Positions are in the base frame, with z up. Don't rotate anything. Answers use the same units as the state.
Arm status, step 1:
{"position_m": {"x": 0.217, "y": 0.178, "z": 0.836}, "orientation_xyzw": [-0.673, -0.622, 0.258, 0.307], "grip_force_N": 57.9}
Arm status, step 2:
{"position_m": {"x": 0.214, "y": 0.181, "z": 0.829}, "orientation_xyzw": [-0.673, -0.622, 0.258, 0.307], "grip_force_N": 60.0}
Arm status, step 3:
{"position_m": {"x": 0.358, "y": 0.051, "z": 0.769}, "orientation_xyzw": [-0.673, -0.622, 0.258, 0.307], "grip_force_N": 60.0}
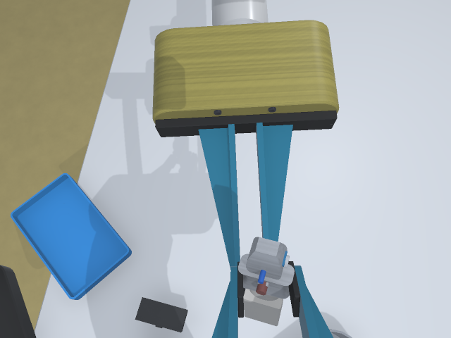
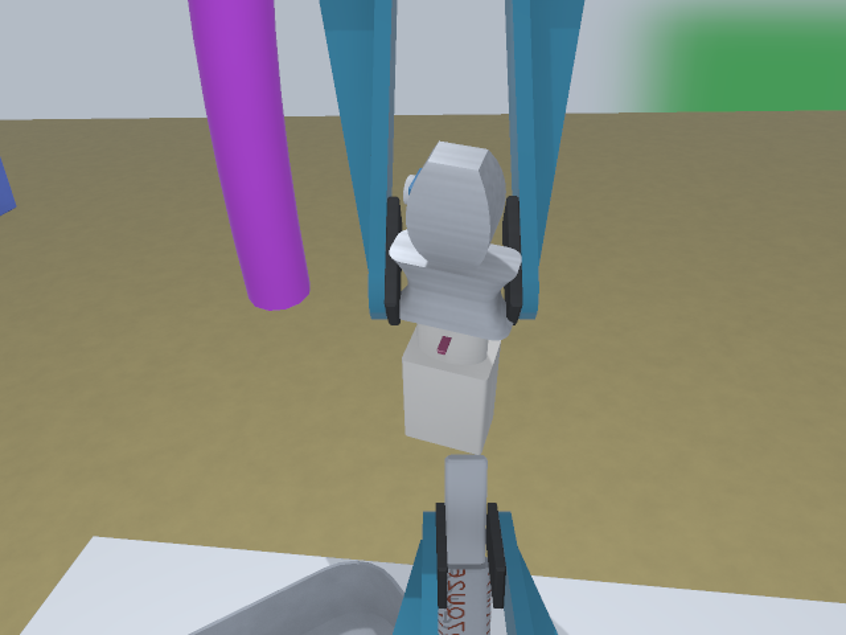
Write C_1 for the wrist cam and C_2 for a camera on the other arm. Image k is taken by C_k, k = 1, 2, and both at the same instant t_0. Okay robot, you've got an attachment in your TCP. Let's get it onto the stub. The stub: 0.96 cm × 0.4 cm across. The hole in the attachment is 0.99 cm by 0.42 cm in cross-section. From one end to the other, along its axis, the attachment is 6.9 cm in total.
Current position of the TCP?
{"x": 0.358, "y": 0.051, "z": 0.769}

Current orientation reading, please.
[-0.673, -0.622, 0.258, 0.307]

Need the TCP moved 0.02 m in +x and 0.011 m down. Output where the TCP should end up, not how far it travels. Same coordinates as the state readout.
{"x": 0.378, "y": 0.051, "z": 0.758}
